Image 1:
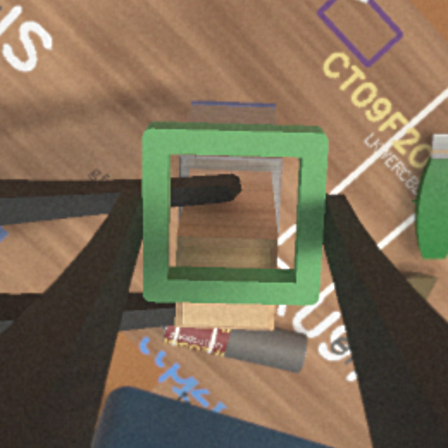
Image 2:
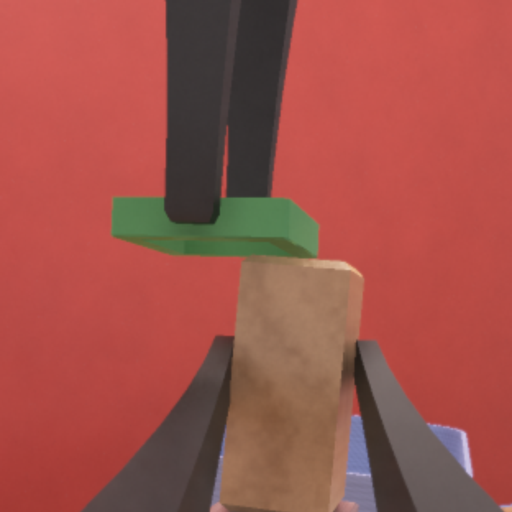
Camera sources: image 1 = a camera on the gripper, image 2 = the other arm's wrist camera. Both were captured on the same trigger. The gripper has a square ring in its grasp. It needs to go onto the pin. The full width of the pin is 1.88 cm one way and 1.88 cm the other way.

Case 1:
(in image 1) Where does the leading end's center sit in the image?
(233,208)
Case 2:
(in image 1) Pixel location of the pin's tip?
(225,287)
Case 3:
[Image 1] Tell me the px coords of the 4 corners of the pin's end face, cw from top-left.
(183,246), (270,249), (266,327), (182,324)
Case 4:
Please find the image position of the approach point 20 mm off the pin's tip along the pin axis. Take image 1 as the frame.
(223,340)
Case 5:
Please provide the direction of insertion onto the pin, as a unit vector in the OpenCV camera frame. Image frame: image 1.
[0.00, -0.32, 0.95]
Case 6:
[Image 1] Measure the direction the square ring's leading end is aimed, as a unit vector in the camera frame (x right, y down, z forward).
[-0.01, -0.27, 0.96]
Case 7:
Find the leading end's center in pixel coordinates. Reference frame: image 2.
(222,248)
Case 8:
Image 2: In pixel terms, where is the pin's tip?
(306,262)
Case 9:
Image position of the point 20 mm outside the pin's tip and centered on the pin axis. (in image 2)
(317,150)
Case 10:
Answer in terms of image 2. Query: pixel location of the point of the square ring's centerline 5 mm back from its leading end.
(223,221)
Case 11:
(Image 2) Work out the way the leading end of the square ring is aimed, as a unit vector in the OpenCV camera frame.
[-0.04, 1.00, -0.02]
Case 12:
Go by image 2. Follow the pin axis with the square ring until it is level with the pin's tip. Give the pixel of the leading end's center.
(221,256)
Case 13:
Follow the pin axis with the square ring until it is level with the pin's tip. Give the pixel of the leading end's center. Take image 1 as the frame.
(233,205)
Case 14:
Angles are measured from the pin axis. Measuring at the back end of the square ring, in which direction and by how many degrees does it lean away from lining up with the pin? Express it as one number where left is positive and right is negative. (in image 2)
+3°
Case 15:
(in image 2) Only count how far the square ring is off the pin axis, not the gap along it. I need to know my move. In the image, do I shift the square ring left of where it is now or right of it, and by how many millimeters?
Right of it, 15.4 mm
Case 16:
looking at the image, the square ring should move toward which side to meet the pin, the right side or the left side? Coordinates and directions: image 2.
the right side
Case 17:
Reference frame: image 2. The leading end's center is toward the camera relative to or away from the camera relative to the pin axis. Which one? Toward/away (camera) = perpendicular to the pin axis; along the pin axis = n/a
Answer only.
away
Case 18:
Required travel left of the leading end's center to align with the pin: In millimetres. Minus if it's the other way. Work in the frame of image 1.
+0.9
